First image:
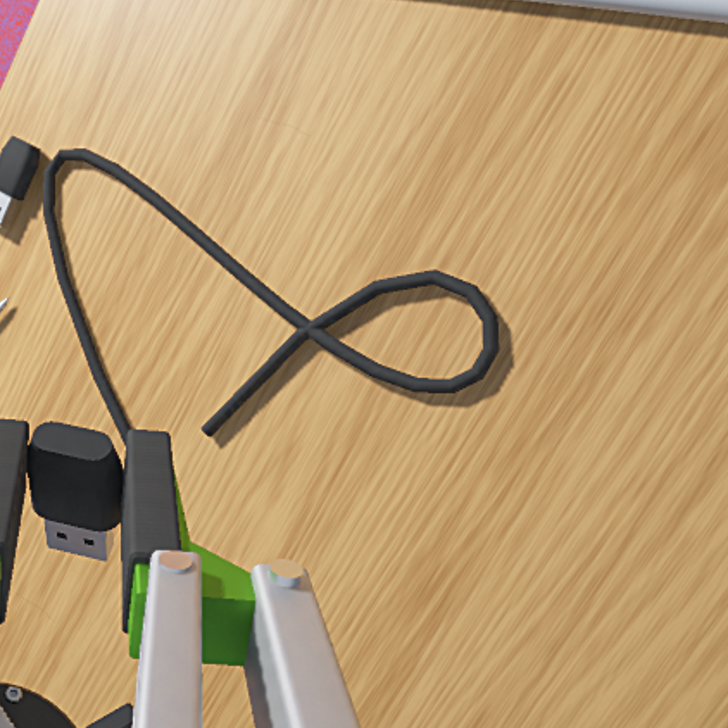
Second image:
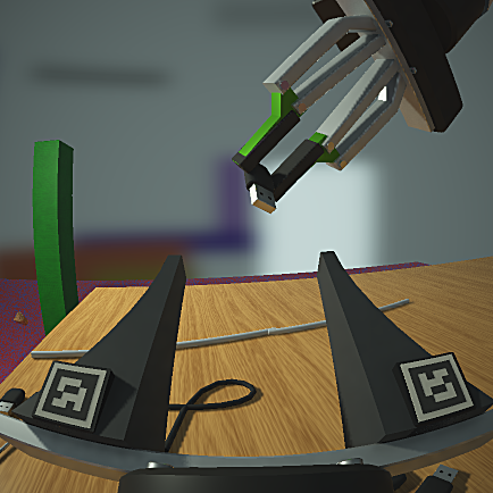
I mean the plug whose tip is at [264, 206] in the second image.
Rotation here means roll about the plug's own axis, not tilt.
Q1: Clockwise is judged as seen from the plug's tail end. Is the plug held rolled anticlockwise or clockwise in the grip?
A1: clockwise
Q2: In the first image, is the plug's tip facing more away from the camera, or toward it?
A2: away
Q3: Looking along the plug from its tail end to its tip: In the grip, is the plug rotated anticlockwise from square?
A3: no
